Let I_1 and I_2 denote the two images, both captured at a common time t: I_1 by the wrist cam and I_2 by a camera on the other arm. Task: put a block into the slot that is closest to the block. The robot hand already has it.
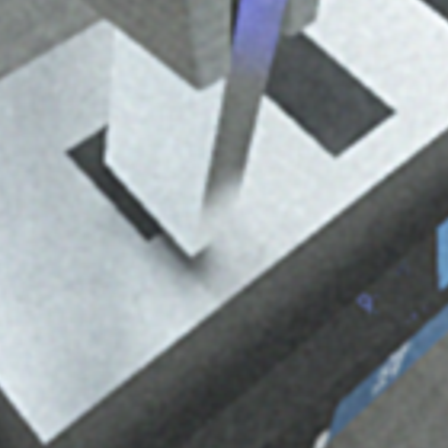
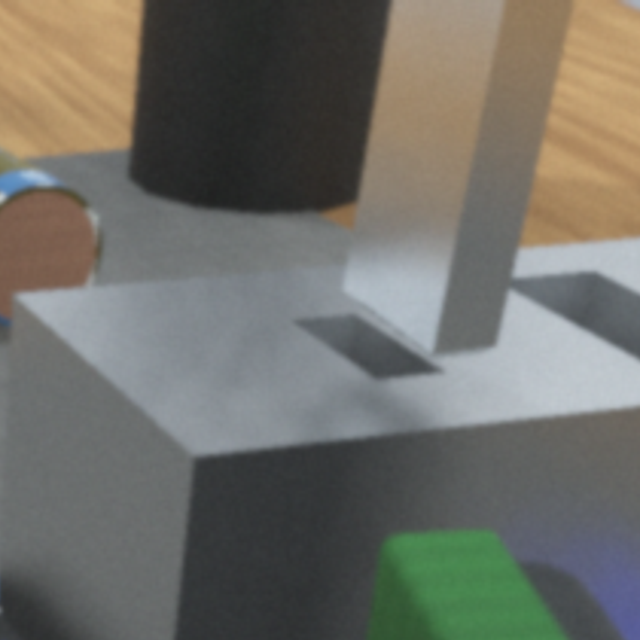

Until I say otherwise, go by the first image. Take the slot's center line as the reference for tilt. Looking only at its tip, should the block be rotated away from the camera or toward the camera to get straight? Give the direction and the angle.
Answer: Toward the camera, 2°

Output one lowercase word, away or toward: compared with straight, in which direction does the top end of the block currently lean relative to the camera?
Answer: toward

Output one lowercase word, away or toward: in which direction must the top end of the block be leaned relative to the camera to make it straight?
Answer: away

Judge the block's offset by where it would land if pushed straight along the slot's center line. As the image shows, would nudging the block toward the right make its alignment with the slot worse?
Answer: Yes

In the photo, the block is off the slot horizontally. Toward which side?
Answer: The right side

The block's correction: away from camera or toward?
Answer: Away from the camera.

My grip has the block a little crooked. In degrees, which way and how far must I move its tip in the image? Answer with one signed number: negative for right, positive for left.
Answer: -2°

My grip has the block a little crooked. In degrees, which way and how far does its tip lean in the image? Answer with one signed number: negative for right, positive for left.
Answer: 2°

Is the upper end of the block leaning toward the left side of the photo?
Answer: No
